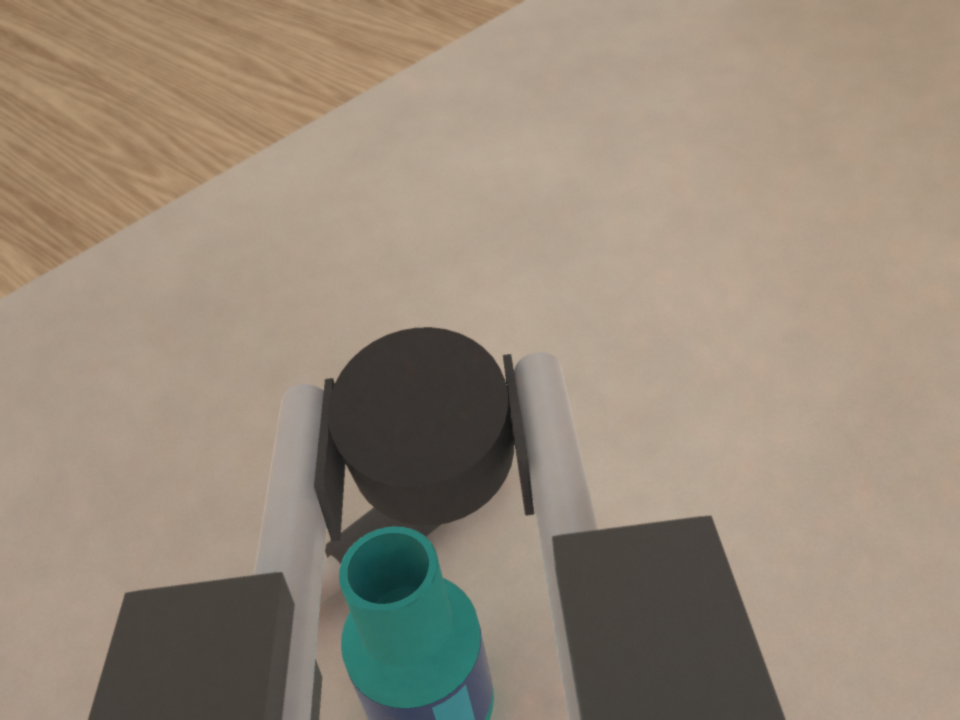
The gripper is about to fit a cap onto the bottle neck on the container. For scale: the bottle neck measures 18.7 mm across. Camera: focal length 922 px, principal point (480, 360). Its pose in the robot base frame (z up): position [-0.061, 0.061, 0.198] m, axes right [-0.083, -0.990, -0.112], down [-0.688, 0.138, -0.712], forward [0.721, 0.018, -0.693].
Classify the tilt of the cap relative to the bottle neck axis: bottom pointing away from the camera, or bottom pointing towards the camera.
Away

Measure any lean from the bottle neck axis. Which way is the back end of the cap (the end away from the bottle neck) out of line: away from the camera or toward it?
Toward it

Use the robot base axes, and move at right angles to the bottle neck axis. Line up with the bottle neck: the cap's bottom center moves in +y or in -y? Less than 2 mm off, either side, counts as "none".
+y

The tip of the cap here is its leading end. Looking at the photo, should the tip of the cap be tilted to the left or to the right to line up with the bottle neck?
To the left.

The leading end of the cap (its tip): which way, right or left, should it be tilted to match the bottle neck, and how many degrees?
Left, 3°

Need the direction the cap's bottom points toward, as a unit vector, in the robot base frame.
[0.25, -0.01, -0.97]

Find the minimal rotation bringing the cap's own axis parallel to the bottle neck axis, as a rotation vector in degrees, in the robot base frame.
[1, 14, 0]

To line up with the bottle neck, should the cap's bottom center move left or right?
Left

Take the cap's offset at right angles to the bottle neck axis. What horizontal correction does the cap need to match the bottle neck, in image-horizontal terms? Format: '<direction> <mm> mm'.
left 12.0 mm

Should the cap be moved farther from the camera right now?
Yes

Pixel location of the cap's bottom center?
(432, 448)

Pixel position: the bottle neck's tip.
(388, 567)

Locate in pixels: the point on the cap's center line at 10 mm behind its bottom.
(421, 415)

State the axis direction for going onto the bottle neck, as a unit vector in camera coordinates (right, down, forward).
[0.11, 0.71, 0.69]

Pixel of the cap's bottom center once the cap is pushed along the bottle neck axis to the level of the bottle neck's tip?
(467, 603)
